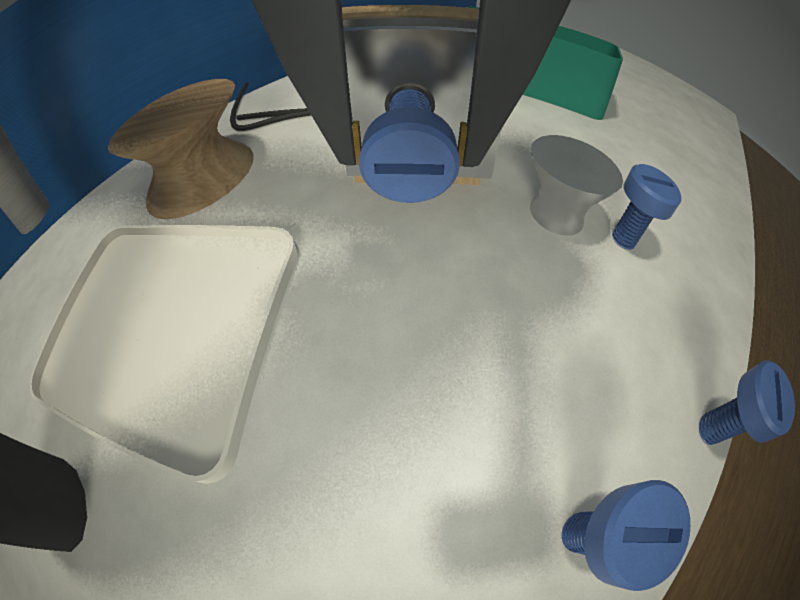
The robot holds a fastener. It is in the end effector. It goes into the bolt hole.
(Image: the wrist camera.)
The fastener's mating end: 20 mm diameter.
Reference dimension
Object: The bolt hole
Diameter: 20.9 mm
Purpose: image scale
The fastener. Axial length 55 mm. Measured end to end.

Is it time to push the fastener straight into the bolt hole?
Yes. It's lined up and straight, so push it straight in.
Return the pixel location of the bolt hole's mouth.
(409,105)
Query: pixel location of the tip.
(409,106)
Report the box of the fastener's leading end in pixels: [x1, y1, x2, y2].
[391, 90, 428, 121]
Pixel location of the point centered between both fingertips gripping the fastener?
(409,162)
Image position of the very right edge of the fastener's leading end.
(428,106)
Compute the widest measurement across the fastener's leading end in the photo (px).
37 px
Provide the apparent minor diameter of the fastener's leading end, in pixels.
31 px
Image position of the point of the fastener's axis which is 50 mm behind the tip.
(409,161)
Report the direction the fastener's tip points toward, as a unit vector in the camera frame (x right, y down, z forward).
[0.03, -0.84, 0.54]
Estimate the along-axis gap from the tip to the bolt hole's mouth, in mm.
0.2 mm
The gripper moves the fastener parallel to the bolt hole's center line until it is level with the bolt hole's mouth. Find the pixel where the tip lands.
(409,105)
